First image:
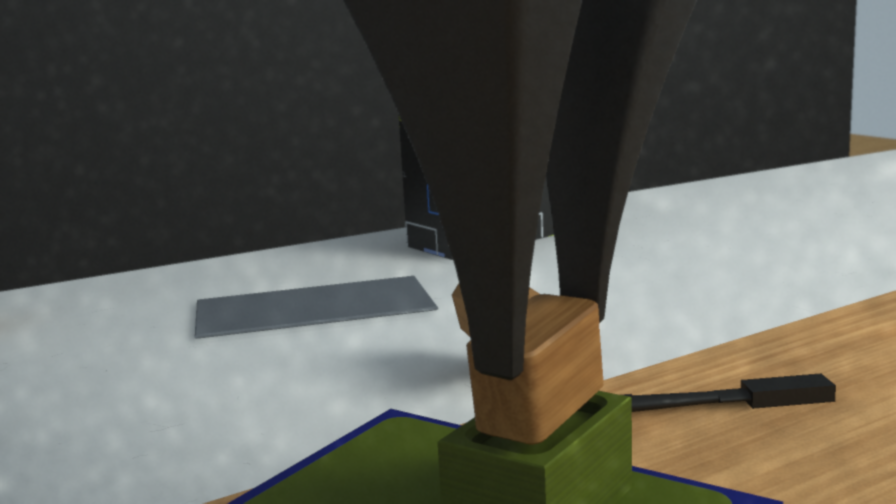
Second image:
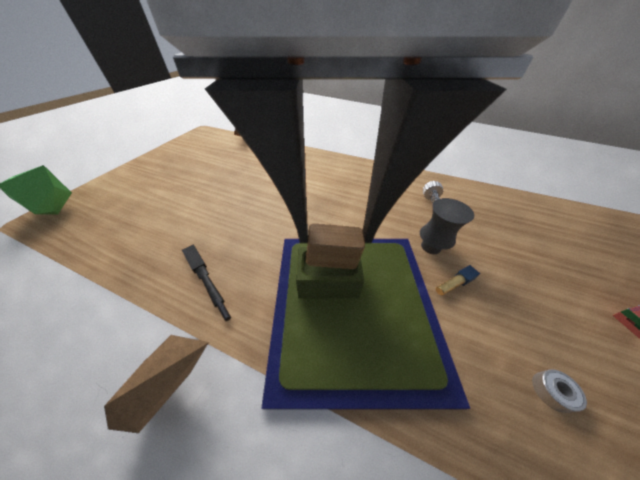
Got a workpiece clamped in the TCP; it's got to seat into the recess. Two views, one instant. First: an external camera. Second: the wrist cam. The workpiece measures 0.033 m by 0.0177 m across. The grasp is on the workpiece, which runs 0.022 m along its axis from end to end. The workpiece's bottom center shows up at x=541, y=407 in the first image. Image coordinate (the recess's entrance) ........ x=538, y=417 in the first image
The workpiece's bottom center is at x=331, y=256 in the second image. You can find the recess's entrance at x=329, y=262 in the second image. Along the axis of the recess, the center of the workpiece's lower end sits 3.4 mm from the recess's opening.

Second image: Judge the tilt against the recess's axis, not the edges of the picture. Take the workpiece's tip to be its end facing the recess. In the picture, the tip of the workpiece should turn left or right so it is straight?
right

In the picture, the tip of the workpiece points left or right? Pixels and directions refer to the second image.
left
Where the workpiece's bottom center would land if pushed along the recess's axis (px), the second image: x=331, y=260
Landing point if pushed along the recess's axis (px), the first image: x=542, y=421
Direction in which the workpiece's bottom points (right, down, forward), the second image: [-0.09, 0.65, 0.75]
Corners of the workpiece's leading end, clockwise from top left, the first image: x=475, y=431, x=546, y=373, x=604, y=384, x=537, y=446

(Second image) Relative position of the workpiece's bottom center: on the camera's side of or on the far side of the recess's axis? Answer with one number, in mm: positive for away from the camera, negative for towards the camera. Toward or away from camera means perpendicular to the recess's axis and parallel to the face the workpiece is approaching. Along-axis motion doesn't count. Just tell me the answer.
2
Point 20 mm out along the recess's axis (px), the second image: x=330, y=242

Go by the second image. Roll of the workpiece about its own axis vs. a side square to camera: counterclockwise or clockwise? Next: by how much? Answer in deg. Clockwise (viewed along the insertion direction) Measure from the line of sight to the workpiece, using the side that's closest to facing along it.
Counterclockwise, 12°
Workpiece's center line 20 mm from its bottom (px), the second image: x=336, y=236

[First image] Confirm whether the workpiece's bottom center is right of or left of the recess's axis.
Right
